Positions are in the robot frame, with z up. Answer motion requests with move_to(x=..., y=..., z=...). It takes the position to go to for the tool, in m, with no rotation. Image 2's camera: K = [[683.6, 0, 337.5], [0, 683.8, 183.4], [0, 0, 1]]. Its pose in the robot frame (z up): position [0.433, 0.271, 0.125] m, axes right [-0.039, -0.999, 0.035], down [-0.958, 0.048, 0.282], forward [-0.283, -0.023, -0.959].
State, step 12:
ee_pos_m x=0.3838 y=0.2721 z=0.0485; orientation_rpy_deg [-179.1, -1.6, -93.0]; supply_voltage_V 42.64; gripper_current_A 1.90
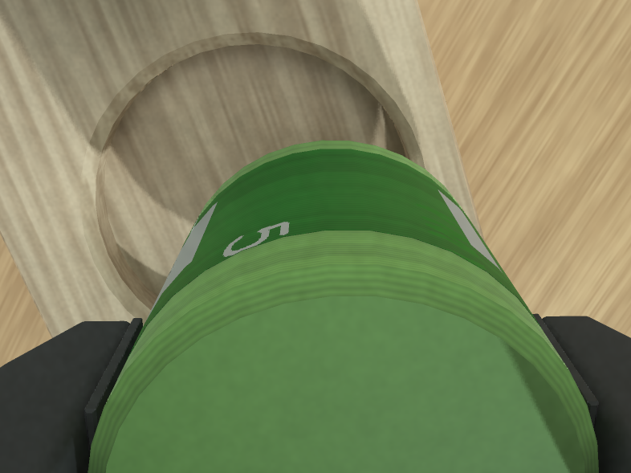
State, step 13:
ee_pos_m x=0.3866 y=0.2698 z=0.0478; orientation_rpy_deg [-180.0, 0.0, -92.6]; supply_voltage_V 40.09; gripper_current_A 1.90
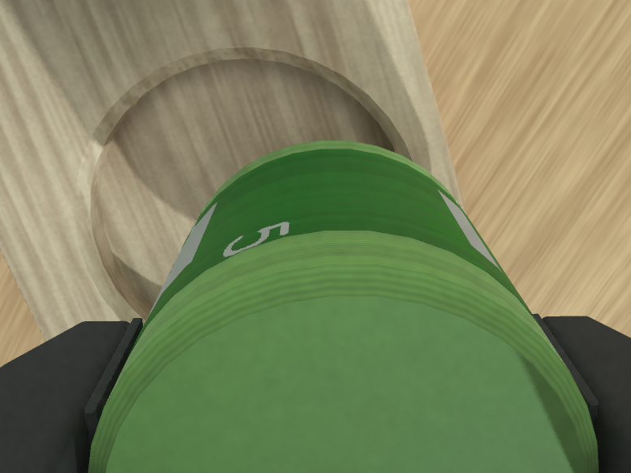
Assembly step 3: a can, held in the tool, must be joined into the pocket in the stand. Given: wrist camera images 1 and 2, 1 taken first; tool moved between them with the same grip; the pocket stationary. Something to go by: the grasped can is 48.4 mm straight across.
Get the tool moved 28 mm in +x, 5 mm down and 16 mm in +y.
move_to(x=0.4146, y=0.2858, z=0.0428)
